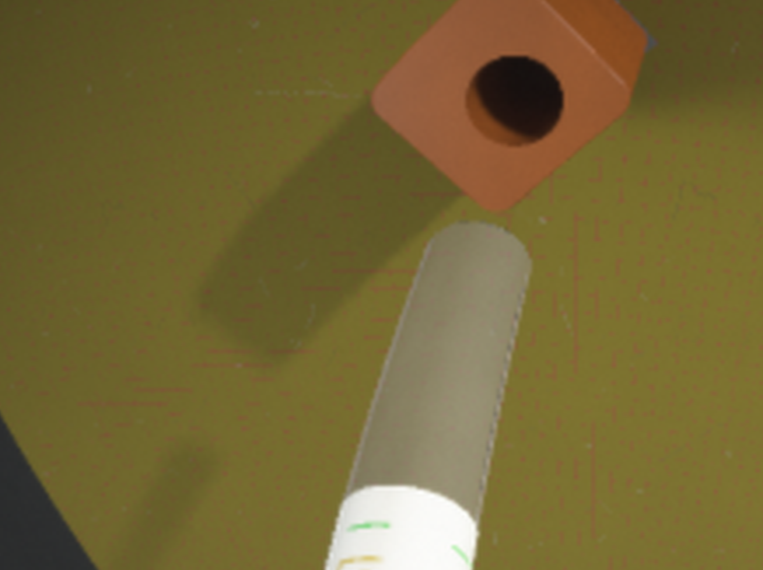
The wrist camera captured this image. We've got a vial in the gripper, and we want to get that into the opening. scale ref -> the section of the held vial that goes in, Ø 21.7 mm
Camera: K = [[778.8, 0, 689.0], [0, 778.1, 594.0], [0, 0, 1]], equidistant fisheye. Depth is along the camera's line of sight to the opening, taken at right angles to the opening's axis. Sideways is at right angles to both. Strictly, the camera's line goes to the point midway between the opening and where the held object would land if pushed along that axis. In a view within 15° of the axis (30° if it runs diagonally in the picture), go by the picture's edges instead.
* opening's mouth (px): (514, 101)
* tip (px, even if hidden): (478, 260)
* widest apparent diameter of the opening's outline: 98 px
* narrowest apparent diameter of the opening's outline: 91 px
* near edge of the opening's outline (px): (540, 62)
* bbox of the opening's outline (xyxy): [466, 55, 563, 146]
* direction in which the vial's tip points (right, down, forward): [0.01, -0.89, 0.45]
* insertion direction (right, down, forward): [0.00, -0.77, 0.64]
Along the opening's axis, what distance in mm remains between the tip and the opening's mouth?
Unclear at this size: roughly 28 to 48 mm. A closer look would help.
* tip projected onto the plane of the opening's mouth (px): (512, 195)
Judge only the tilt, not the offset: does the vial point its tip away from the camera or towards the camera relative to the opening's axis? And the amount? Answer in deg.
towards, 11°
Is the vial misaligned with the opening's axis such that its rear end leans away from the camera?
yes
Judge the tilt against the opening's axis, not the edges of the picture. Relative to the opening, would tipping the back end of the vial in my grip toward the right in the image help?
No
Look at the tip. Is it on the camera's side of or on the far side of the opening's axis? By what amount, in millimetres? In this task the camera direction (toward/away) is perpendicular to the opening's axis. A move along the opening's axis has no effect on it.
far side, 21 mm
